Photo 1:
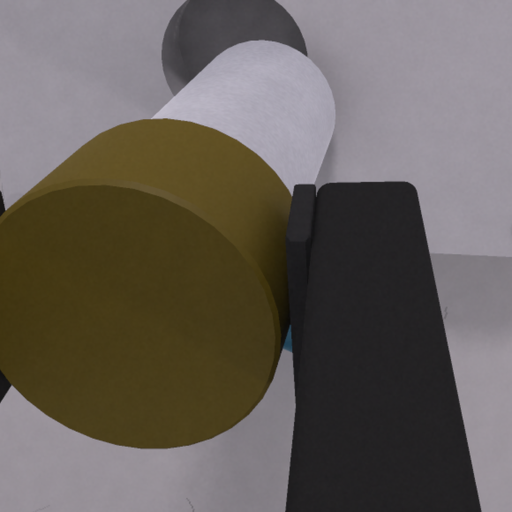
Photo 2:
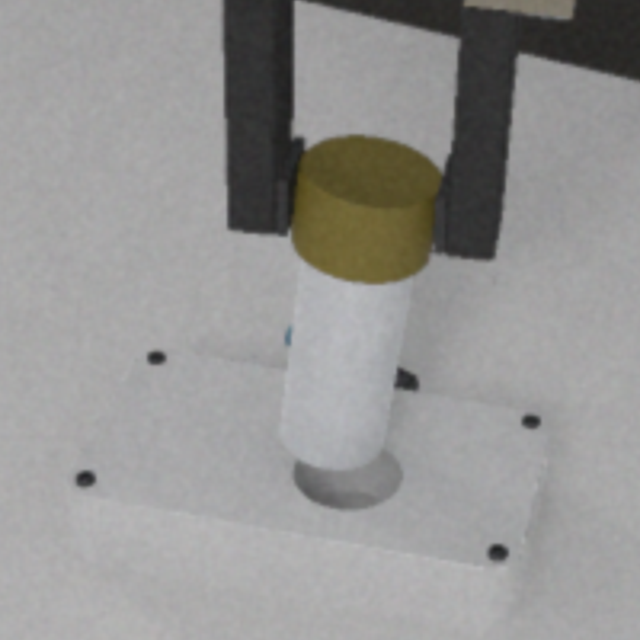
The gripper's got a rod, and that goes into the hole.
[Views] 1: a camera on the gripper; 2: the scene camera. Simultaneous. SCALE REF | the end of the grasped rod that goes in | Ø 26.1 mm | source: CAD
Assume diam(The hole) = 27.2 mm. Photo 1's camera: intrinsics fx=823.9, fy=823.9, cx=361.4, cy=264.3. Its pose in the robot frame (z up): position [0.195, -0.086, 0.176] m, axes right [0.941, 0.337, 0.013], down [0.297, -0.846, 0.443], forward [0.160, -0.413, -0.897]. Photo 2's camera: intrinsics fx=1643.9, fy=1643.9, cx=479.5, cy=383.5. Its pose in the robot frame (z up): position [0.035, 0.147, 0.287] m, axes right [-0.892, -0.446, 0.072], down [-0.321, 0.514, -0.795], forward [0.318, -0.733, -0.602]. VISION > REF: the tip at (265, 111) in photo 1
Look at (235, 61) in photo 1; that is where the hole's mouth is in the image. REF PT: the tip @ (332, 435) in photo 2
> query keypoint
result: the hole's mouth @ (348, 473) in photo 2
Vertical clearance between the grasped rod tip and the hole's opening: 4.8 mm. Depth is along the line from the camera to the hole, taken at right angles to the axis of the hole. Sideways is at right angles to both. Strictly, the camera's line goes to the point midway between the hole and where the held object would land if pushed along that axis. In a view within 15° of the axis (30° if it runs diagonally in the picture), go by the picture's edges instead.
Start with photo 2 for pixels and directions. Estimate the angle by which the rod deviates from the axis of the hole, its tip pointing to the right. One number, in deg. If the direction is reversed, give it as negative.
-6

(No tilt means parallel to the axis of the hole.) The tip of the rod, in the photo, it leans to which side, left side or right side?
left

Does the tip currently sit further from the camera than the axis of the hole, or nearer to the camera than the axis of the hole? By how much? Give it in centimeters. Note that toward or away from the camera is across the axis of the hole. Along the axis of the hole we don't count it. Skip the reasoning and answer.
0.90 cm further

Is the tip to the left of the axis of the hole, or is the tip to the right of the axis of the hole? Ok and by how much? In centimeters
0.42 cm left

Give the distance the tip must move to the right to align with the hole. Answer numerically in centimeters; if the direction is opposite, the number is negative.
0.42
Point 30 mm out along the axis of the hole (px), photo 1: (210, 105)
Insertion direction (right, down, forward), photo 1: [-0.01, -0.44, 0.90]
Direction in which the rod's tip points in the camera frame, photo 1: [0.09, -0.45, 0.89]
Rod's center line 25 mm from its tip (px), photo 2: (344, 355)
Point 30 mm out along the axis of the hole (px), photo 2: (351, 377)
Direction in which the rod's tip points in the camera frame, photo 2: [-0.17, 0.79, 0.59]
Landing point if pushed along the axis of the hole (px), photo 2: (331, 450)
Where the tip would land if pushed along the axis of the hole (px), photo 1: (267, 104)

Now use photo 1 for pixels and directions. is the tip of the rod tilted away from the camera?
no

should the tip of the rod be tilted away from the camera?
yes
